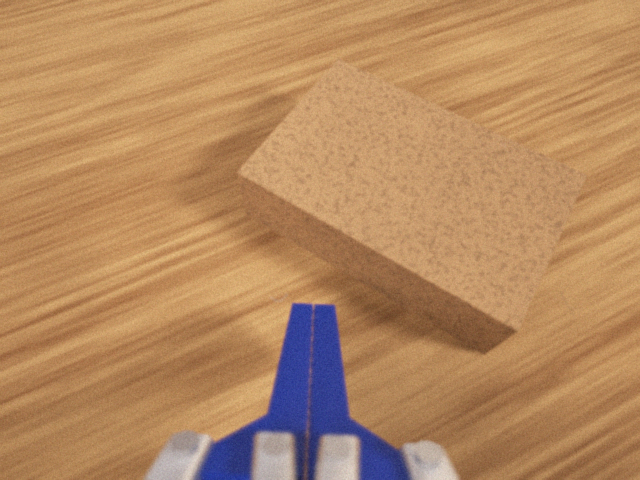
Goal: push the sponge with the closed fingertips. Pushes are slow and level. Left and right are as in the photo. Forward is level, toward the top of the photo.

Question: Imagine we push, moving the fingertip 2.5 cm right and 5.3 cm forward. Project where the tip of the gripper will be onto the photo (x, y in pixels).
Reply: (388, 178)

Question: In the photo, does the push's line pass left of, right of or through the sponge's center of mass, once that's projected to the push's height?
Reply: Left of it

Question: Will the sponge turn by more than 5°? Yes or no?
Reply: Yes
